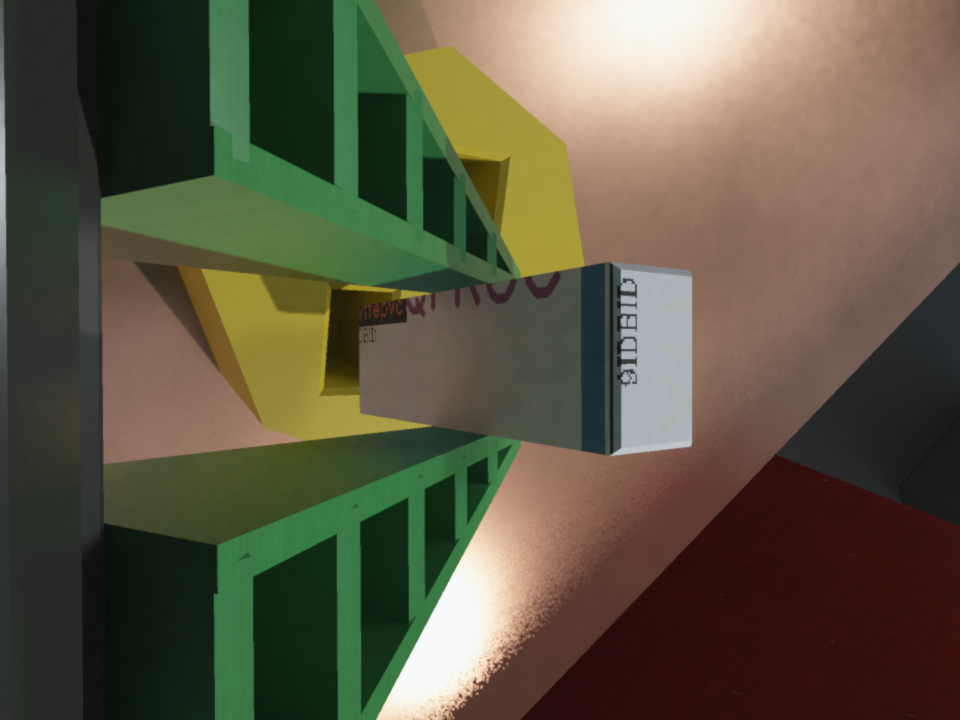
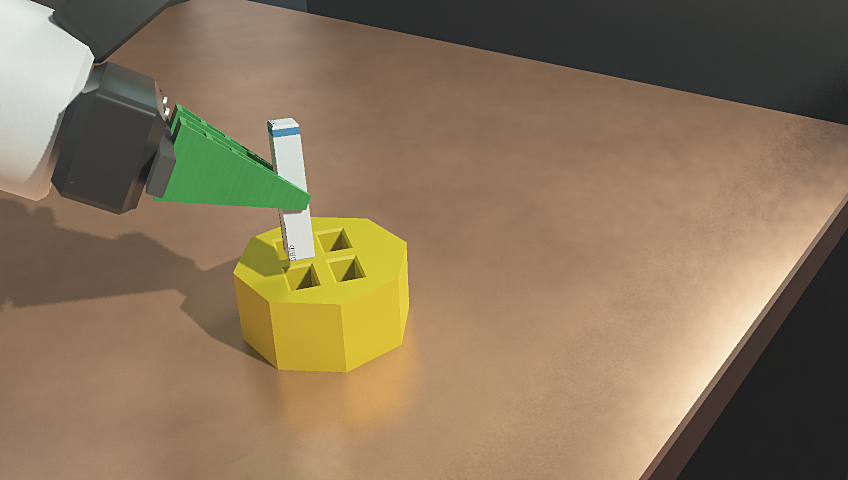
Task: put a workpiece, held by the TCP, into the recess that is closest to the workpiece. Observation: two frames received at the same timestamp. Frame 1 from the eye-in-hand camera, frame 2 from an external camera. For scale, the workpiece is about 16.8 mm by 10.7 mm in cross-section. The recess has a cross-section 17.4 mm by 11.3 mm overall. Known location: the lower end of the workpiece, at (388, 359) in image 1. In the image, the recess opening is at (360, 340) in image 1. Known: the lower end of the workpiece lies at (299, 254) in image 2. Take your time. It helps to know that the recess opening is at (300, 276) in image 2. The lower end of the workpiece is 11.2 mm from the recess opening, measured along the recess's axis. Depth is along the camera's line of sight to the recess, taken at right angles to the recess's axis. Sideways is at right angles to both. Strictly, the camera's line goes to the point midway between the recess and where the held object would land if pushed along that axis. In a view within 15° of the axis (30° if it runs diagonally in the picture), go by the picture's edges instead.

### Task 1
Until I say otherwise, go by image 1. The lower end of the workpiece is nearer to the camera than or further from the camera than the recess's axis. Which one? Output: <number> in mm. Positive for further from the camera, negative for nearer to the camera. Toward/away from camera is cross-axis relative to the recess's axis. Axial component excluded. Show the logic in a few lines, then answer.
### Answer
Image 1: tip at (388, 359), recess at (360, 340)
Image 2: tip at (299, 254), recess at (300, 276)
Let g be the gap along the axis, d the offset away from image 1's camera, and s the offset downward in image 1
s ≈ 0.5 mm
In image 1 it looks 5.4 mm out along the axis: 0.42 g + 0.91 d = 5.4
In image 2 it looks 9.1 mm out along the axis: 0.85 g - 0.18 d - 0.5 s = 9.1
Solving: g = 11.2 mm, d = 0.8 mm
Answer: 0.8

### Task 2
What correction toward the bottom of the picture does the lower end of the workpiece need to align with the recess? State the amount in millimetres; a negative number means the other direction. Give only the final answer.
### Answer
-0.5

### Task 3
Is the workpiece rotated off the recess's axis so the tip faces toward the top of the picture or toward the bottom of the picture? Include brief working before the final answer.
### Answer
Tip at (388, 359)
50 mm back along its center line: (609, 358)
If it were straight, that would be at (595, 476)
The difference has a component of 108.3 px toward the top of the picture
At about 10.12 px/mm, that's 108.3 / 10.12 = 10.7 mm
Its back end leans asin(10.7 / 50) = 12° that way, so its tip points toward the bottom of the picture
Answer: down
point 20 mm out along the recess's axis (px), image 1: (410, 368)
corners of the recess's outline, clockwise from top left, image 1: (333, 289), (395, 293), (385, 387), (325, 389)
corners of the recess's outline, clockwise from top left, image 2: (284, 268), (309, 263), (317, 284), (291, 289)
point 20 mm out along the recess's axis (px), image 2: (296, 235)
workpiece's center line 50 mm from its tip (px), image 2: (284, 137)
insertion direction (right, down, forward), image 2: [0.03, 0.86, 0.51]
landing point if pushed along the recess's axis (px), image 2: (301, 277)
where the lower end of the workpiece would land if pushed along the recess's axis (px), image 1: (362, 345)

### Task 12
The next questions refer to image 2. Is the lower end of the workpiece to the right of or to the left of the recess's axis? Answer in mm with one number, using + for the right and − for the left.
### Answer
0.5
